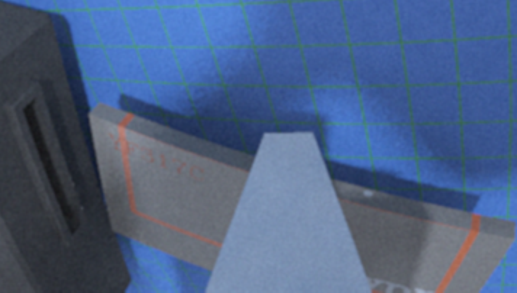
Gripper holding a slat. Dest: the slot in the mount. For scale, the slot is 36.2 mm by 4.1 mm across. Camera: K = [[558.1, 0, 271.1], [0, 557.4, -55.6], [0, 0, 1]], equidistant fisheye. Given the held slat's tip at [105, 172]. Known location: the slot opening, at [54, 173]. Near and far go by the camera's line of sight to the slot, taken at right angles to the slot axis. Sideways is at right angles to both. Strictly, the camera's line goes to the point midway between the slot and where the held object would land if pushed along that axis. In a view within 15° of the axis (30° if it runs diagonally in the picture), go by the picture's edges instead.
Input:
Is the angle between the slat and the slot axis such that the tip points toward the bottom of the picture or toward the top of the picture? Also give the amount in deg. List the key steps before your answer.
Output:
Tip at [105, 172]
50 mm back along its center line: [357, 260]
If it were straight, that would be at [361, 244]
The difference has a component of 16.2 px toward the bottom of the picture
At about 5.62 px/mm, that's 16.2 / 5.62 = 2.9 mm
Its rear end leans asin(2.9 / 50) = 3° that way, so its tip points toward the top of the picture
Answer: up, 3°
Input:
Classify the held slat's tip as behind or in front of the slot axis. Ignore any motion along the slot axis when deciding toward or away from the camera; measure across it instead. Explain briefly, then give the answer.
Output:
Tip at [105, 172], slot at [54, 173]
Gap along the axis ≈ 7.7 mm
Pushed straight in, it lands at [73, 161]
Its miss has a component of 14.1 px away from the viewer
Scale that way ≈ 2.79 px/mm
Offset = 14.1 / 2.79 = 5.1 mm
Answer: behind
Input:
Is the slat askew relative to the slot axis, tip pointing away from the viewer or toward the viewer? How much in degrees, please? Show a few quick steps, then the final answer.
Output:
If it were straight, the slat would be seen about 61° from end-on
It's seen about 65° from end-on
Its rear end leans 65 - 61 = 4° away from the viewer, so its tip points toward the viewer
Answer: toward, 4°
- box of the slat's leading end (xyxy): [88, 101, 119, 229]
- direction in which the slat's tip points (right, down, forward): [-0.94, -0.21, 0.27]
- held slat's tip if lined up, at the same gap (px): [86, 186]
